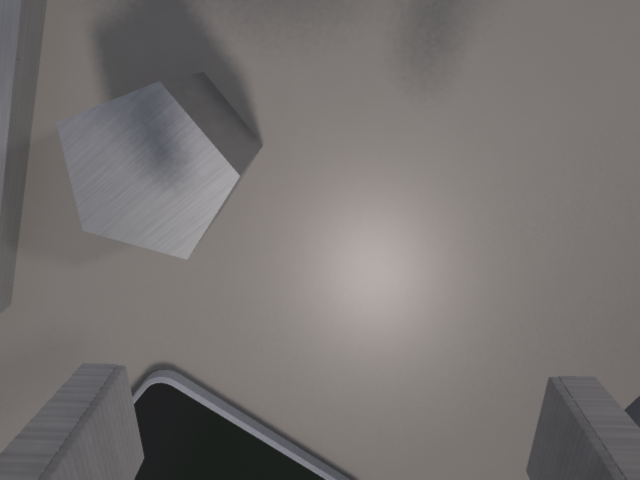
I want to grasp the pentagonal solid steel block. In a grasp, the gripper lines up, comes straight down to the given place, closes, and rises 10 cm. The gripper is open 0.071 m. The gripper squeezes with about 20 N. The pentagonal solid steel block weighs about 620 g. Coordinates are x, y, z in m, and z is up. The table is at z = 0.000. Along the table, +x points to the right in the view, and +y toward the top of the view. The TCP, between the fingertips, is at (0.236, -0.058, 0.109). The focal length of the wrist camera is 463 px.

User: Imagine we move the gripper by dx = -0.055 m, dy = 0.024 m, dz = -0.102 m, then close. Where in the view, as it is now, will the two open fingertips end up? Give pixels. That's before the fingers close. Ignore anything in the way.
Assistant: (90, 153) and (282, 155)

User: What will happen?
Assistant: It's held firmly, and lifts cleanly.
